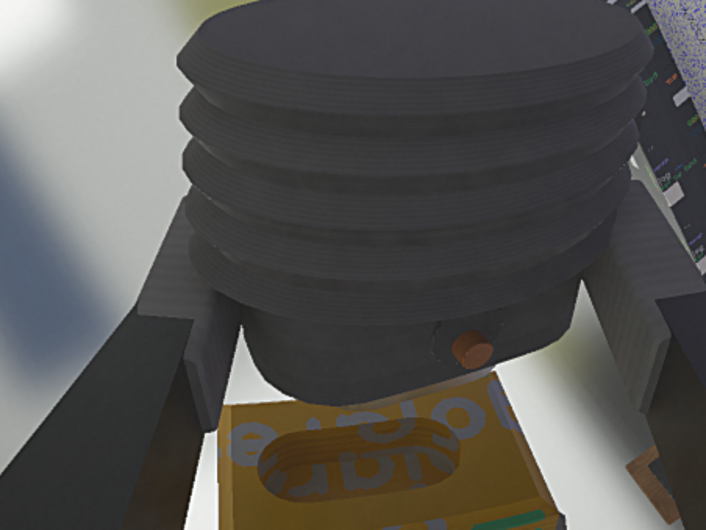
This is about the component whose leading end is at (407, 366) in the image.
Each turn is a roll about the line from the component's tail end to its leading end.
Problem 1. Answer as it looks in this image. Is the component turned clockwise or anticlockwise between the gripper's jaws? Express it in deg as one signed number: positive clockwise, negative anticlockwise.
-23

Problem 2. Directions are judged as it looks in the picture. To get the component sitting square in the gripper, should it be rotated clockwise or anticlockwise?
clockwise

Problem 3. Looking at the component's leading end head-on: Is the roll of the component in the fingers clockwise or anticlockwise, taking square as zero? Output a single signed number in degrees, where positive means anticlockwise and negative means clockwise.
-23

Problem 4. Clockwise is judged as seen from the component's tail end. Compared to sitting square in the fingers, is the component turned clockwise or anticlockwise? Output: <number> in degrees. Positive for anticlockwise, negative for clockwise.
23
